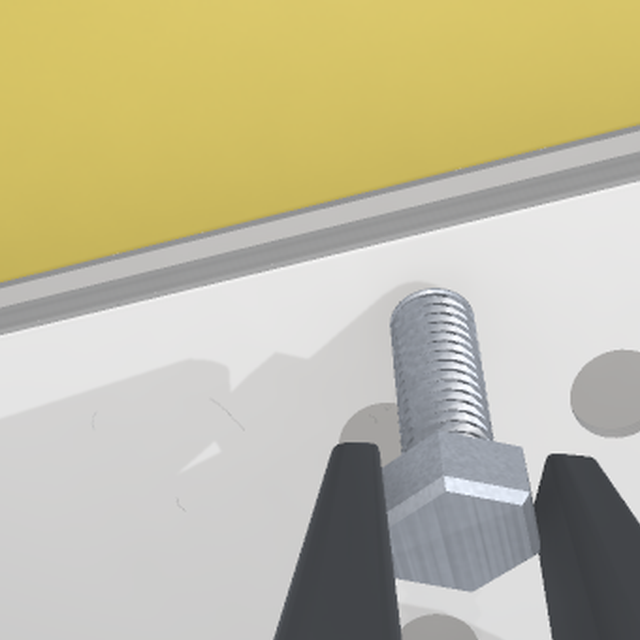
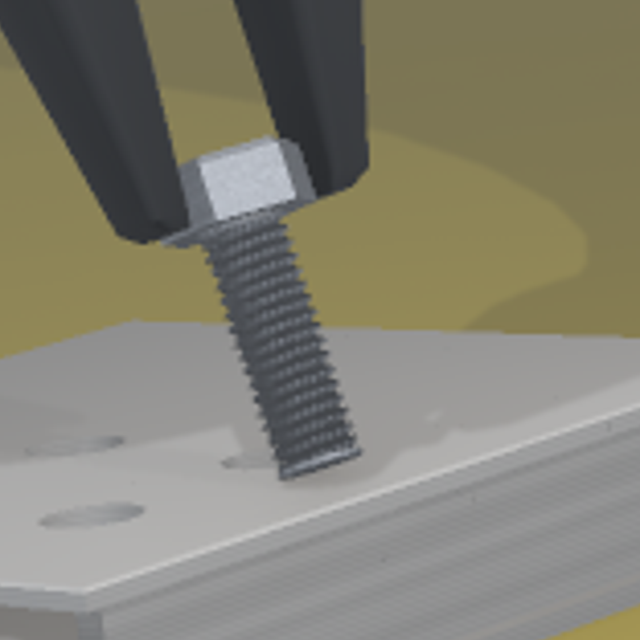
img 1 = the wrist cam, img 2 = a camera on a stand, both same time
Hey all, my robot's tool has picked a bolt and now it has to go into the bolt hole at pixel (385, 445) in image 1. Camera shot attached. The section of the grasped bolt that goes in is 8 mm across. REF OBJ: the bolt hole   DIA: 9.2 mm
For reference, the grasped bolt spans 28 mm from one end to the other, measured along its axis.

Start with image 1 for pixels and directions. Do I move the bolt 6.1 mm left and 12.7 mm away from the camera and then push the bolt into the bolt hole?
No. Swing the bolt's tail end 19 degrees toward the camera, pivoting on its tip. Then make that move, and slide it straight in.
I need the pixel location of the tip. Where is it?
x=431, y=319
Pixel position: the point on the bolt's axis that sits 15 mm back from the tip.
x=445, y=431
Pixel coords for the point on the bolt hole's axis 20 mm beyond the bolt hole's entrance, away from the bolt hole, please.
x=396, y=544
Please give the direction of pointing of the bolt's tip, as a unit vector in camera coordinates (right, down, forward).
[0.01, -0.73, 0.68]
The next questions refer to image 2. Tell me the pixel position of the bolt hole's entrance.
x=272, y=458
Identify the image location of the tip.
x=321, y=467
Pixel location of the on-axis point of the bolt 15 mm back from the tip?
x=266, y=302
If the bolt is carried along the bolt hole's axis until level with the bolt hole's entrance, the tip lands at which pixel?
x=323, y=482
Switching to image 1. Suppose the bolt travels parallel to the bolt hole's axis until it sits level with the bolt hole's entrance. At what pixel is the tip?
x=430, y=314
